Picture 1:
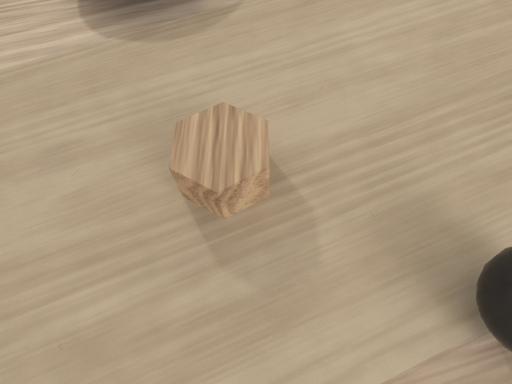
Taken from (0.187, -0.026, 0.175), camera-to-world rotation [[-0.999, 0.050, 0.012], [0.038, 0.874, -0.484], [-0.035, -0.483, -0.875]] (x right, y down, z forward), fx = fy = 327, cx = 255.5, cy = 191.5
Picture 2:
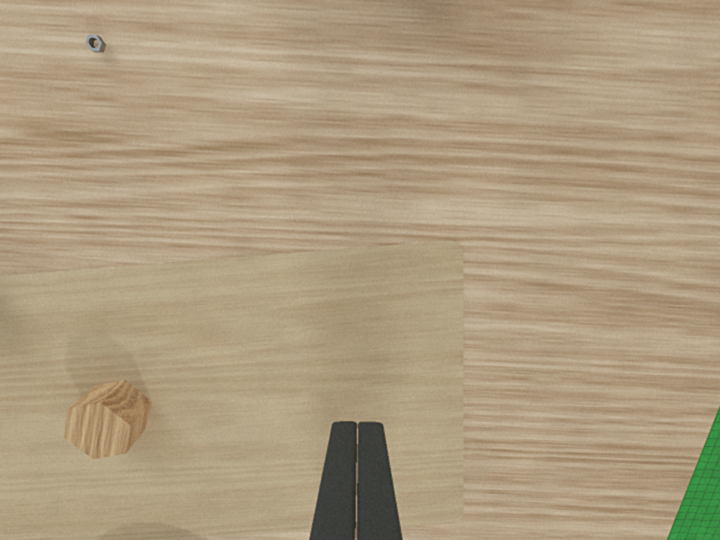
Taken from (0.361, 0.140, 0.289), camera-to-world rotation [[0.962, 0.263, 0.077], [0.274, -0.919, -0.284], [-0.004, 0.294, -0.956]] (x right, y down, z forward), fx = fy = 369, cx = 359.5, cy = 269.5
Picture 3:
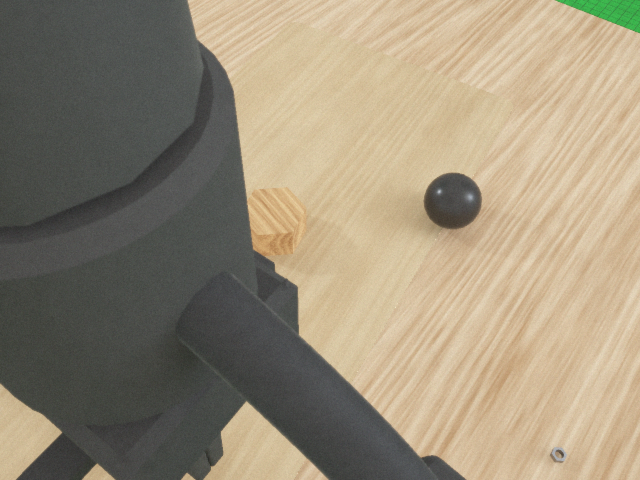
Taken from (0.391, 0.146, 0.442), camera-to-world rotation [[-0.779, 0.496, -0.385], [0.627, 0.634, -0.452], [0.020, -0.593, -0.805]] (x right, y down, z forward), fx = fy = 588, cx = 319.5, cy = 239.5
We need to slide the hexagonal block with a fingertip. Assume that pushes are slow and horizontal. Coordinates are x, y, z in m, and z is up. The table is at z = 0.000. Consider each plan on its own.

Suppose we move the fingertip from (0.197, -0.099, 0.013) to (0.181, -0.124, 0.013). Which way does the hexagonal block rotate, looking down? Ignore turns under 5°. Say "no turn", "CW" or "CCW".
CCW

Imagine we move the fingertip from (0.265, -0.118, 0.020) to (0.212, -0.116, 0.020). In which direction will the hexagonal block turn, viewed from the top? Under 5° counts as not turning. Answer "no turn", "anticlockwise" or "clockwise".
anticlockwise

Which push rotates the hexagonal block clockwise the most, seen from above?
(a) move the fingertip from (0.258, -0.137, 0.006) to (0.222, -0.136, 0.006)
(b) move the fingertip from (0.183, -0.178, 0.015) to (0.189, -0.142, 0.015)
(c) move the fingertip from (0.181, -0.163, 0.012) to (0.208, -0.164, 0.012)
(b)
